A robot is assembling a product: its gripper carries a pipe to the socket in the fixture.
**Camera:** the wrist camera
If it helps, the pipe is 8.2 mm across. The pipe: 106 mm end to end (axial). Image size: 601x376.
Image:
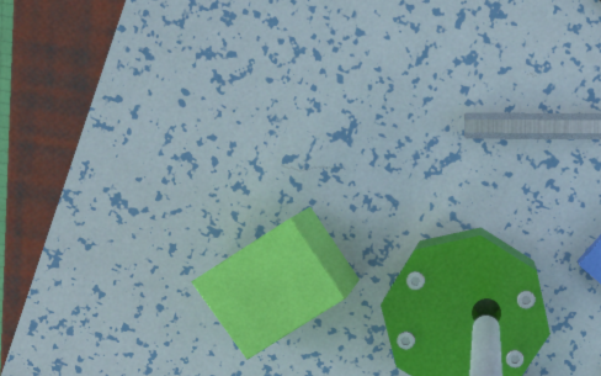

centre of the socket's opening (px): (486, 312)
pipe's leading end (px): (486, 328)
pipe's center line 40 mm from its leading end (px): (486, 366)
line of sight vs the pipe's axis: 14°

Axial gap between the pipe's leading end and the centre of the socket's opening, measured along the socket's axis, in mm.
Hard to tell from nearly end-on: probably 4 to 34 mm. A side view would help.
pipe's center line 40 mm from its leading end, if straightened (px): (485, 366)
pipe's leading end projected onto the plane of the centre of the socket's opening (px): (486, 310)

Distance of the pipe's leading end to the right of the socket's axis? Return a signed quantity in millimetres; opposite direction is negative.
0

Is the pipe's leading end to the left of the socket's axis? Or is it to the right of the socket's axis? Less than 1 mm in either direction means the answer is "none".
none

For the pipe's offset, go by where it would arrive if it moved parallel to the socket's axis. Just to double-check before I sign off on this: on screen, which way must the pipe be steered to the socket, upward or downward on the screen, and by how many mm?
Downward, 1 mm

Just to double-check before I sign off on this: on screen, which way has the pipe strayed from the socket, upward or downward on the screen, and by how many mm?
Upward, 1 mm

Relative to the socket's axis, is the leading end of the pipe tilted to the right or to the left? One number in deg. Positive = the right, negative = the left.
0

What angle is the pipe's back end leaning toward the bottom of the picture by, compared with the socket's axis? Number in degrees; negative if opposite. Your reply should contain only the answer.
0
